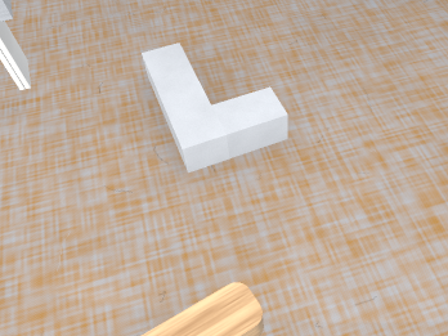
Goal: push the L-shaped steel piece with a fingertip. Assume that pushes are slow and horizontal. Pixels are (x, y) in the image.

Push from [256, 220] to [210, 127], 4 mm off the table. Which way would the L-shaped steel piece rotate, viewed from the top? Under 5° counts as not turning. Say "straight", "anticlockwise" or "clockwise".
straight
